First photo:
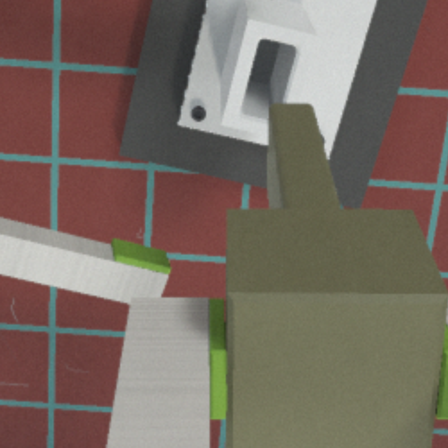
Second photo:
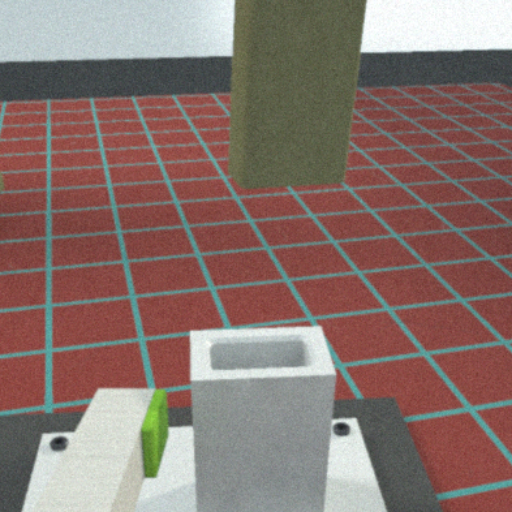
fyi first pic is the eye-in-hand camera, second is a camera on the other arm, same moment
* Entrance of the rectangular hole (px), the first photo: (268, 81)
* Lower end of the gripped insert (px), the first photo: (290, 147)
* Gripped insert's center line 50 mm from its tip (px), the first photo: (306, 243)
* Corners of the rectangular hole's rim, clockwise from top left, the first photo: (259, 37), (298, 47), (277, 123), (239, 114)
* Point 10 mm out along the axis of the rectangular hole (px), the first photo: (270, 91)
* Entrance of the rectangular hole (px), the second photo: (260, 351)
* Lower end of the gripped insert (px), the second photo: (286, 176)
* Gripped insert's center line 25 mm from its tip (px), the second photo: (297, 42)
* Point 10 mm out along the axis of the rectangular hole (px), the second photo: (260, 312)
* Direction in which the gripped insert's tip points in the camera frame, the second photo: [-0.07, 0.86, 0.51]
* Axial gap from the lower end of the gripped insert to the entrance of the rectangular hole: 38.3 mm
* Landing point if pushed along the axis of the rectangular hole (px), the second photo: (280, 340)
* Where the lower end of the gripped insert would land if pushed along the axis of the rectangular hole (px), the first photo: (279, 102)
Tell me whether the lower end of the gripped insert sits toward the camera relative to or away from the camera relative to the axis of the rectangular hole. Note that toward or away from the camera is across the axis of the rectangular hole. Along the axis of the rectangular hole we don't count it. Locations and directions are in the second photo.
Away
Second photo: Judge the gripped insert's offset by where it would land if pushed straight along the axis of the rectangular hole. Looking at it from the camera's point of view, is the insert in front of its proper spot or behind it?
behind
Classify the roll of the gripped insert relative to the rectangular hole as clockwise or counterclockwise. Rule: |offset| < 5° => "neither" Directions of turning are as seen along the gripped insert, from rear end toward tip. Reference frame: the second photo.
Counterclockwise
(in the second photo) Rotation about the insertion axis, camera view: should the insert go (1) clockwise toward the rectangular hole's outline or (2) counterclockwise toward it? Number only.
1
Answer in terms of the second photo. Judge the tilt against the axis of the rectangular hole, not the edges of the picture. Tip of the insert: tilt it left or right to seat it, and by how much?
Right by 2°
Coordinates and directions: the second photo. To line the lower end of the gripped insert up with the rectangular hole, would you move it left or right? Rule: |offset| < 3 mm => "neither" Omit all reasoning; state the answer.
Left
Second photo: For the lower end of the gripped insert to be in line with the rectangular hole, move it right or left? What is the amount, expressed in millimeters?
Left, 4.4 mm
